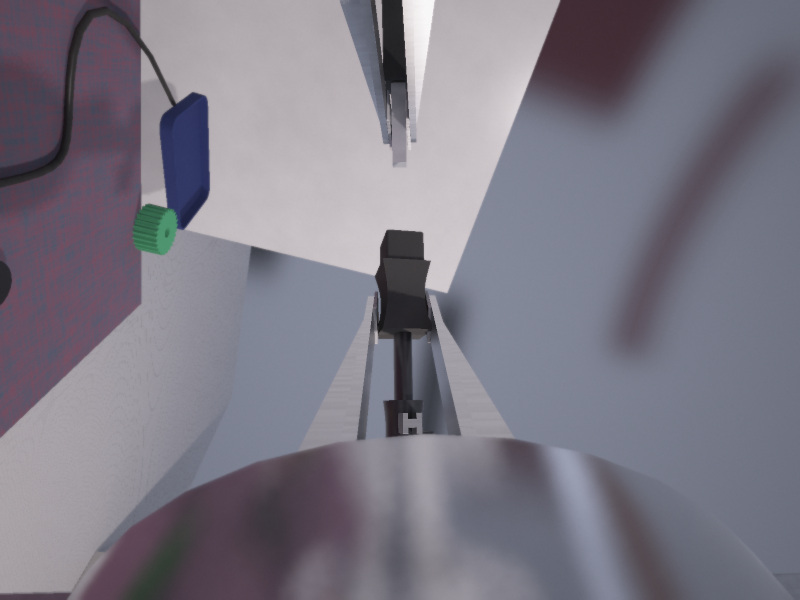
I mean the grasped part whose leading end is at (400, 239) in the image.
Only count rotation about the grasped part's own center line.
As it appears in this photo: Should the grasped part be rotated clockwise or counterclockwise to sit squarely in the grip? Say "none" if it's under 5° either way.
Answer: counterclockwise
